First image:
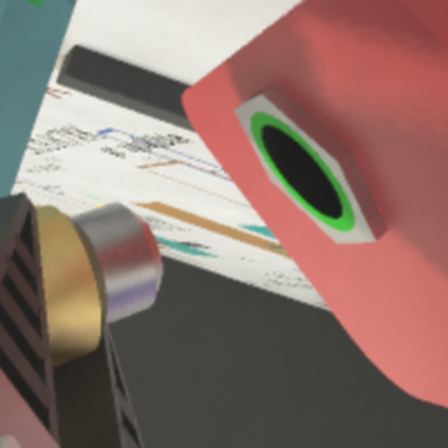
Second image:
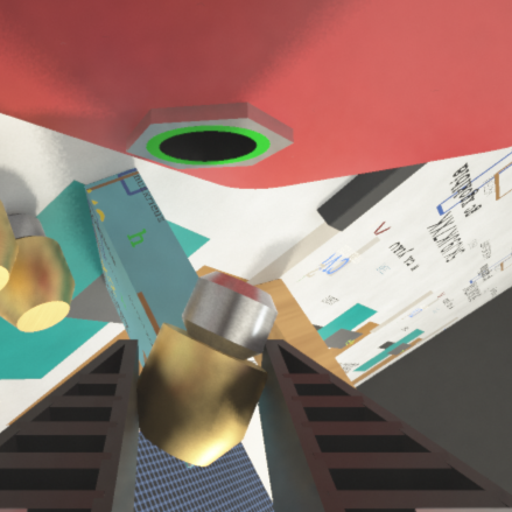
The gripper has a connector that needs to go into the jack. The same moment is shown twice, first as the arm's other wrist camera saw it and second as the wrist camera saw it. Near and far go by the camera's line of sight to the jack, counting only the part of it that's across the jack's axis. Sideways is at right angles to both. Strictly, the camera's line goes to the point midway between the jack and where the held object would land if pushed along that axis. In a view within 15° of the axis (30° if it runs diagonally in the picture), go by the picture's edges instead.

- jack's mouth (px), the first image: [300, 171]
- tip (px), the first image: [142, 249]
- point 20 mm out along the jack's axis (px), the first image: [203, 254]
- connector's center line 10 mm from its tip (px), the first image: [88, 269]
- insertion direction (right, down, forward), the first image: [0.77, -0.55, 0.32]
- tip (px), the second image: [242, 283]
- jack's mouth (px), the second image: [207, 147]
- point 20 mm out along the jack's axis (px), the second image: [209, 255]
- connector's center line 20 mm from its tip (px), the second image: [203, 375]
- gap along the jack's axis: 2.4 cm
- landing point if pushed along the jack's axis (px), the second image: [239, 171]
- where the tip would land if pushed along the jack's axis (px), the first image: [250, 160]

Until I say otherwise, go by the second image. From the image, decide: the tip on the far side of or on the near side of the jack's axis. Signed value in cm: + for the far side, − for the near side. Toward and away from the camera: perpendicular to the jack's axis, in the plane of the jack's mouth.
1.7

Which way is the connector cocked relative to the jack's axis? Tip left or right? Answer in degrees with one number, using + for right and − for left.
24.4

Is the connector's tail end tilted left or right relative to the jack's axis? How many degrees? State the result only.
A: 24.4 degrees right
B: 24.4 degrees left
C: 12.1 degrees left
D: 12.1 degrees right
B

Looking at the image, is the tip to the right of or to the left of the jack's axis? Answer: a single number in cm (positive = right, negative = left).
0.6

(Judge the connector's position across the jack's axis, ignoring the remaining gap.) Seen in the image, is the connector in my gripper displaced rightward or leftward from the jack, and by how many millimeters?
Rightward, 6 mm

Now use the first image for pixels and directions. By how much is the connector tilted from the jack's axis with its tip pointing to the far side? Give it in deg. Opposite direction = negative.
17.4

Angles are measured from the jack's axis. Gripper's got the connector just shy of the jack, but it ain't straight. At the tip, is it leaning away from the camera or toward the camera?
Away
